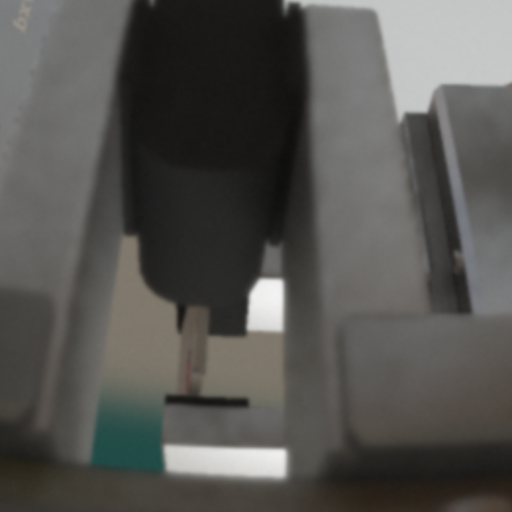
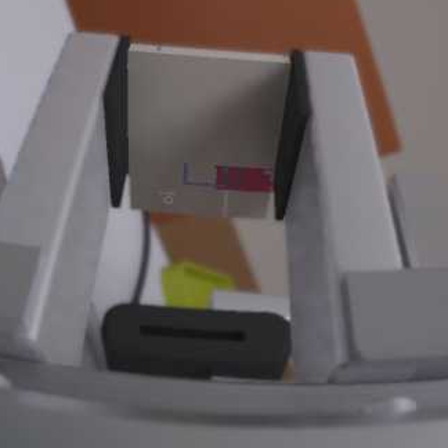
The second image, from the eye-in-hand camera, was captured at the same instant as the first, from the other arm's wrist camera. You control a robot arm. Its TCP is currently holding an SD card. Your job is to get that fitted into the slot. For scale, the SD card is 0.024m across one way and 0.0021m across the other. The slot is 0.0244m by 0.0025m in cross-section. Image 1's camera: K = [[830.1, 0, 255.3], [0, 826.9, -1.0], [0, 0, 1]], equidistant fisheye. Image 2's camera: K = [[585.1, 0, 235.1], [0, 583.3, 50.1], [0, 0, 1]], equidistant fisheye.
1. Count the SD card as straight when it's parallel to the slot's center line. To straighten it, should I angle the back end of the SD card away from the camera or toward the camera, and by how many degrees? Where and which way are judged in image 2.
Toward the camera, 6 degrees
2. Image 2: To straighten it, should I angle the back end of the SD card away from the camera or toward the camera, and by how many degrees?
Toward the camera, 6 degrees
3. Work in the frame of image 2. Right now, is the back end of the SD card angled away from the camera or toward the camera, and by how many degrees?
Away from the camera, 6 degrees
